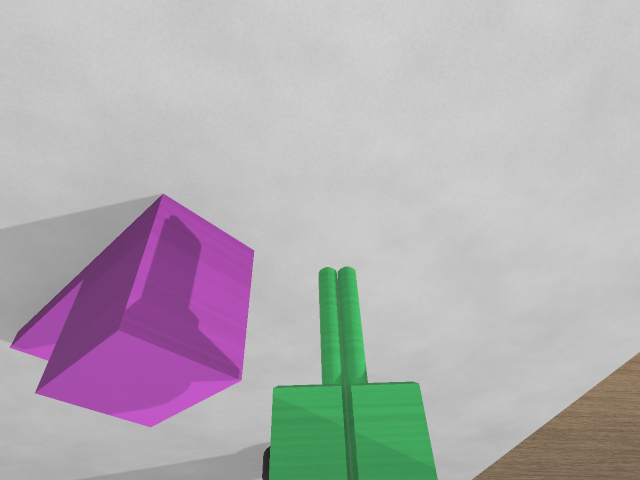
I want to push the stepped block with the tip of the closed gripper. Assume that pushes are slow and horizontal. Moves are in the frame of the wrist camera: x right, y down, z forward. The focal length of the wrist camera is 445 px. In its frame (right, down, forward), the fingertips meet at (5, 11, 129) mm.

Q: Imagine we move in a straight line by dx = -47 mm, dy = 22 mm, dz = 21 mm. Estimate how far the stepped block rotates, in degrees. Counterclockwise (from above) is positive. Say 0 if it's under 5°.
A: 0
